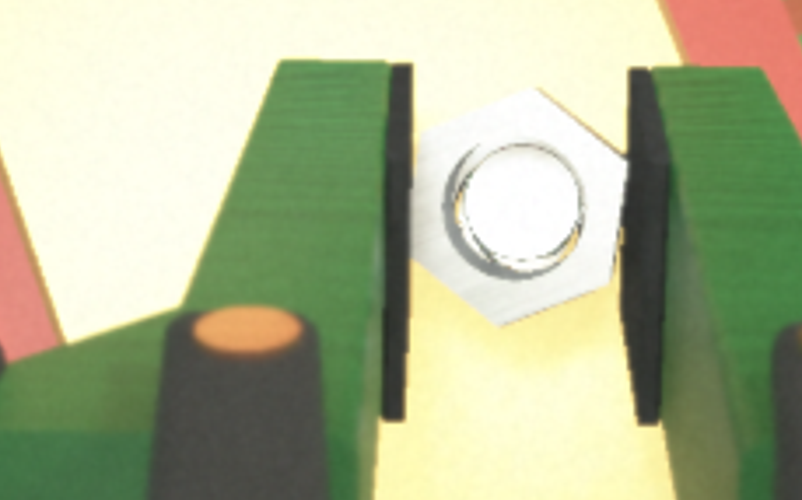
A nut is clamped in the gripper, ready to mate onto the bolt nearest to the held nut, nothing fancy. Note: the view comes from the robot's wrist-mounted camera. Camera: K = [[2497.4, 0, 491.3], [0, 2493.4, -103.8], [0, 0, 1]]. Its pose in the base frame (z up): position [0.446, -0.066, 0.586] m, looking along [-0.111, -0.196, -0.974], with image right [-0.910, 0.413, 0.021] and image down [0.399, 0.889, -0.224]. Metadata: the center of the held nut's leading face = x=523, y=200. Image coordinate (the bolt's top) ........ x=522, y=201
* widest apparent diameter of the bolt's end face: 118 px
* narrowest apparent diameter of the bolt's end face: 116 px
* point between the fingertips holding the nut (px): x=518, y=186
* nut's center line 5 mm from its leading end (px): x=517, y=205
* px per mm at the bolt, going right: 15.4
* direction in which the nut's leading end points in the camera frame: [0.09, 0.06, 0.99]
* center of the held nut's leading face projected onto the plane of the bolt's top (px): x=522, y=204
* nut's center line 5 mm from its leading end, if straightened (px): x=526, y=191
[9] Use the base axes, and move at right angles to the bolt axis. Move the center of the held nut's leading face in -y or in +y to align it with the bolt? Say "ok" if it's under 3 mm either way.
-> ok
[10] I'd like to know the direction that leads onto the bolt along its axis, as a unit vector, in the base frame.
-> [0.00, 0.00, -1.00]
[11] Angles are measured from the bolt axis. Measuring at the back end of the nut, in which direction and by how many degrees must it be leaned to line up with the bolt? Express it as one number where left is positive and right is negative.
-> -7°
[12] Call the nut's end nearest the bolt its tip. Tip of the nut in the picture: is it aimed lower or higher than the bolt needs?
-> higher
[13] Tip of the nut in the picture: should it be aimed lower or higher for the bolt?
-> lower
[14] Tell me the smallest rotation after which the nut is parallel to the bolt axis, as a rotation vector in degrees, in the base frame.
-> [6, -10, 0]
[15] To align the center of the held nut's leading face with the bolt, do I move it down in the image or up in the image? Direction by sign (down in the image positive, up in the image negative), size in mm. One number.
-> 0
